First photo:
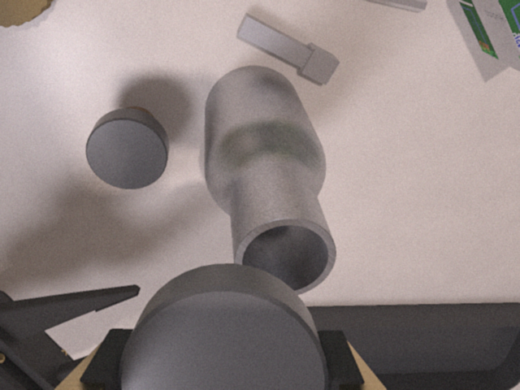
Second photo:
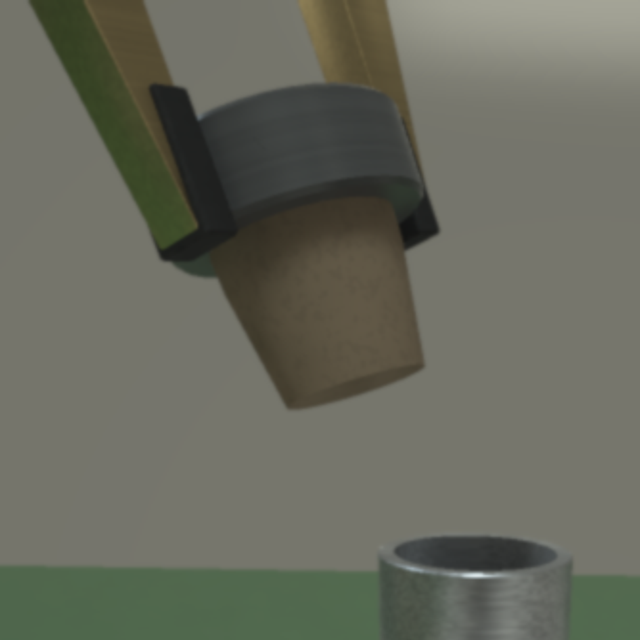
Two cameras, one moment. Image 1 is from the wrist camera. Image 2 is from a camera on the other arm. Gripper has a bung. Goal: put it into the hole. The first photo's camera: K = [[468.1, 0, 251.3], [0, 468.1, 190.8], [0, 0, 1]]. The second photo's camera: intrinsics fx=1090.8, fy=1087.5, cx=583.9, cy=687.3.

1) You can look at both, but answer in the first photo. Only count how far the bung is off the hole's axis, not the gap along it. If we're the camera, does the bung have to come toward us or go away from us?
away from us

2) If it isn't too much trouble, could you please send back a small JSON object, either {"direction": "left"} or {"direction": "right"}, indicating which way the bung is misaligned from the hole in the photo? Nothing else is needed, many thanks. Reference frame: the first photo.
{"direction": "left"}

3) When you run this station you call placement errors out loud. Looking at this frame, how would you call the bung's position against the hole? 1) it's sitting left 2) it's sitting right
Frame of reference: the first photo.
1

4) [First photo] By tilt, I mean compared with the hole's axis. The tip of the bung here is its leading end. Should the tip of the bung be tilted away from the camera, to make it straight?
No

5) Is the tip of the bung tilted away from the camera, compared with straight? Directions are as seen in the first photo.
Yes

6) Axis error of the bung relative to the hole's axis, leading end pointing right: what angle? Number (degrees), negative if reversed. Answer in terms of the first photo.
1.2

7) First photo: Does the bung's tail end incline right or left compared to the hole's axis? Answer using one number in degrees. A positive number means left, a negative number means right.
1.2
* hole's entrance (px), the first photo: (285, 260)
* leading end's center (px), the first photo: (229, 303)
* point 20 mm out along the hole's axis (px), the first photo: (293, 297)
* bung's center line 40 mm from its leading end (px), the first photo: (224, 376)
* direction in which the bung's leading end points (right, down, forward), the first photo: [-0.01, -0.18, 0.98]
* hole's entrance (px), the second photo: (476, 552)
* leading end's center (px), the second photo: (356, 387)
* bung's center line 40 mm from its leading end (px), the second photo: (278, 166)
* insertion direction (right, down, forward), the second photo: [-0.05, 0.94, 0.33]
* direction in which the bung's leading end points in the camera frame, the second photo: [0.31, 0.93, 0.20]
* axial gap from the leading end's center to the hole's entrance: 33 mm
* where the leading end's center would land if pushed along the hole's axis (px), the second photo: (360, 562)
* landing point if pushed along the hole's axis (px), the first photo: (226, 239)

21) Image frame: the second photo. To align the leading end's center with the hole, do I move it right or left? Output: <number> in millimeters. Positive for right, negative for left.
23

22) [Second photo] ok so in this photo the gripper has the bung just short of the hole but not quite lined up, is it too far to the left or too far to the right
too far to the left

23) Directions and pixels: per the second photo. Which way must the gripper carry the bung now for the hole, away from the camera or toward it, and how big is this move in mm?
Away from the camera, 11 mm.

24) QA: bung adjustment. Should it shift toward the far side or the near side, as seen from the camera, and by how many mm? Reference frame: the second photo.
Far side, 11 mm
